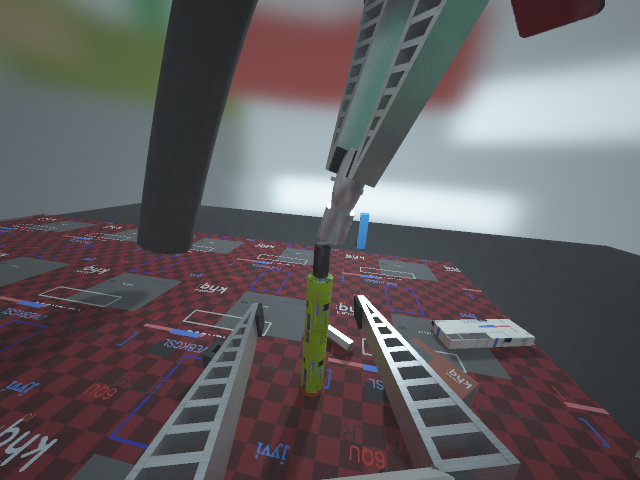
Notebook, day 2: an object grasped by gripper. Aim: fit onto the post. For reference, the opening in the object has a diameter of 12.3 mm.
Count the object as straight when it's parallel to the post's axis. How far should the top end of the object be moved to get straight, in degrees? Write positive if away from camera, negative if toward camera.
+9°

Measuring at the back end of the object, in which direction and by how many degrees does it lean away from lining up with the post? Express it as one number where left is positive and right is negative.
-12°

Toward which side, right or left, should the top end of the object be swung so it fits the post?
left

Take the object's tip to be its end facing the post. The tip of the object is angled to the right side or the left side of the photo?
It is angled to the left side.

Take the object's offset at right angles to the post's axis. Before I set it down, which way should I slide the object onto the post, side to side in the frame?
Left

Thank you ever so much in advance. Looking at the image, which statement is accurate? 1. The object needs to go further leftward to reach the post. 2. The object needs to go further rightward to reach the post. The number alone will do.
1
